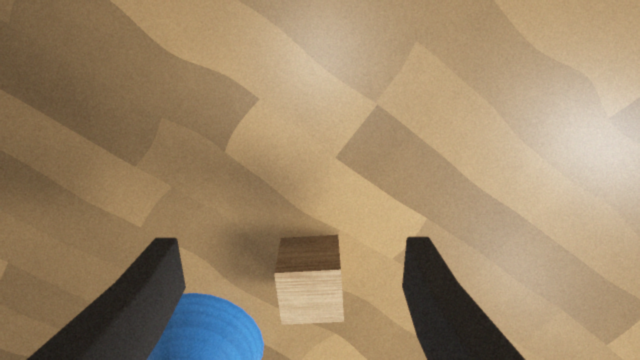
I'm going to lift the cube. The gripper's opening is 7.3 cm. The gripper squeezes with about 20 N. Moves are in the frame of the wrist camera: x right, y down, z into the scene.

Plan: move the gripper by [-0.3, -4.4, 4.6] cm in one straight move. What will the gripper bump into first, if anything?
The table

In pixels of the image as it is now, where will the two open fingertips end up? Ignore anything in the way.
[212, 144] and [374, 143]

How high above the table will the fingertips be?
-2.0 cm

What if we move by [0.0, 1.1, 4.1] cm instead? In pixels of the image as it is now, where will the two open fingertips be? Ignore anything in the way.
[215, 268] and [383, 267]

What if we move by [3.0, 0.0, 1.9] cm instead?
[278, 253] and [471, 252]

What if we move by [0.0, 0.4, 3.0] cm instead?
[208, 257] and [387, 256]

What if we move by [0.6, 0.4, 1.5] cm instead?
[214, 264] and [412, 264]

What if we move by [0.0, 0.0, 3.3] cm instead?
[210, 246] and [386, 245]

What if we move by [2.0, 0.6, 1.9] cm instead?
[252, 268] and [444, 267]

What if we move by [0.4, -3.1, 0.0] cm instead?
[193, 169] and [415, 168]
